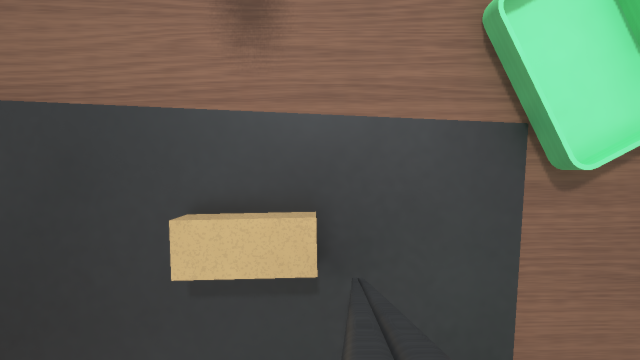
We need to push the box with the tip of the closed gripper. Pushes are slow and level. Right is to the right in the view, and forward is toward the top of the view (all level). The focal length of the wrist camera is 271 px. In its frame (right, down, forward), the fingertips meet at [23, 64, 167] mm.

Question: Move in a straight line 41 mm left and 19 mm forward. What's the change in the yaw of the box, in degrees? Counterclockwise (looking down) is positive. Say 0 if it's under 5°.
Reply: 0

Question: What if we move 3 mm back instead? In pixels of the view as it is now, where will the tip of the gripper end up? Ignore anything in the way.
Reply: [357, 289]

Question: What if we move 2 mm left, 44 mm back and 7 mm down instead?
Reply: [352, 347]
